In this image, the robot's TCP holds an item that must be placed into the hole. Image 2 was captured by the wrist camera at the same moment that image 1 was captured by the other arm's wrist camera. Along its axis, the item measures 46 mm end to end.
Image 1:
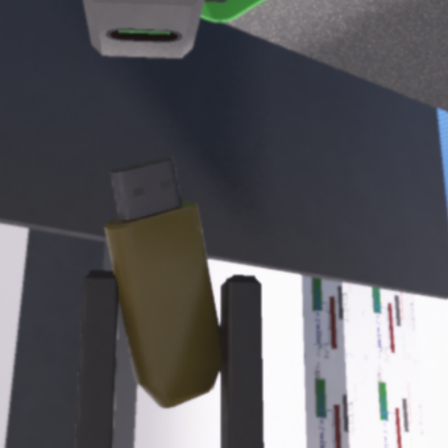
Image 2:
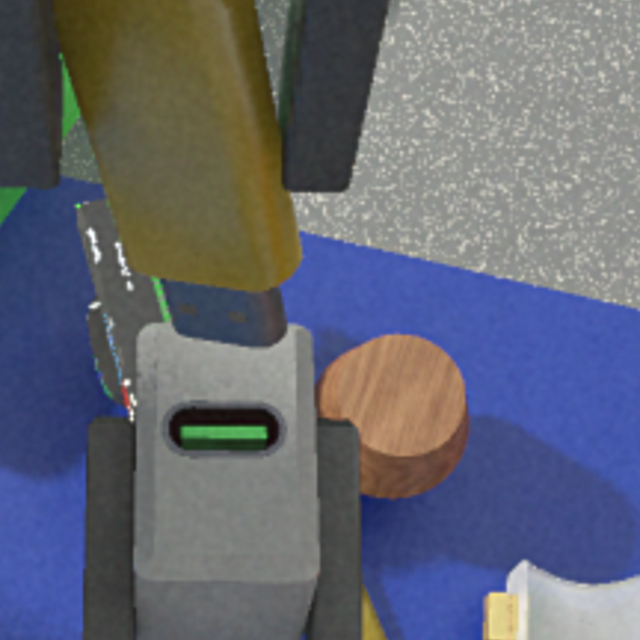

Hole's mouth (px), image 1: (144, 35)
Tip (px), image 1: (142, 163)
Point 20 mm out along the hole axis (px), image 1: (141, 135)
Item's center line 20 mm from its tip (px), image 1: (161, 266)
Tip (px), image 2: (230, 327)
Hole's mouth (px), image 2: (224, 429)
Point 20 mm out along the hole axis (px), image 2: (231, 343)
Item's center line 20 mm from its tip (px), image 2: (192, 174)
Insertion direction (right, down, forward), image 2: [-0.01, 0.40, 0.92]
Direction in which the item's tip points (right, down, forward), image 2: [0.21, 0.61, 0.76]
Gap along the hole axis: 25.8 mm
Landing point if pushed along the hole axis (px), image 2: (221, 440)
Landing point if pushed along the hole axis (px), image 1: (146, 33)
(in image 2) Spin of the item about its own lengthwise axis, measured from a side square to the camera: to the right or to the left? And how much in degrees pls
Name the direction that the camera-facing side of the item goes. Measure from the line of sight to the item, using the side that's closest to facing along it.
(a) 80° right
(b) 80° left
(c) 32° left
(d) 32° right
c
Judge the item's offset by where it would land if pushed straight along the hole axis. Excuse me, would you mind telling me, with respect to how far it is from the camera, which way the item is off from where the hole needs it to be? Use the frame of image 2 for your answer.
Too near the camera
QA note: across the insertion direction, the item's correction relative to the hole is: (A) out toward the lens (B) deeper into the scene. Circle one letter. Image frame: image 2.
B
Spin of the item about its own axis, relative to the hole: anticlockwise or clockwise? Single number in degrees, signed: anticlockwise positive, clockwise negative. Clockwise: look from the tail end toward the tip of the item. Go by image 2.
-22
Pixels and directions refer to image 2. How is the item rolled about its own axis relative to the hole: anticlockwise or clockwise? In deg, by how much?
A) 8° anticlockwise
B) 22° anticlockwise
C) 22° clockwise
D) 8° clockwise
C
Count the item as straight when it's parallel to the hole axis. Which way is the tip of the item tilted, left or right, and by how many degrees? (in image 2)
Right, 14 degrees
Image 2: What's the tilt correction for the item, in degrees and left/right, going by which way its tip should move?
14° left
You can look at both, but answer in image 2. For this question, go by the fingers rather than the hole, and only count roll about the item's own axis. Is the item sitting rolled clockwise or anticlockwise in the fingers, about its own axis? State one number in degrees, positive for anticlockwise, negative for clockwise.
-24
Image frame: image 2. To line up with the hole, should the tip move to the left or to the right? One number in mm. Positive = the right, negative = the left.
+0.2
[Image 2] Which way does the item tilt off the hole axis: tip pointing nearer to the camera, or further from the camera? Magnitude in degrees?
Nearer, 14°
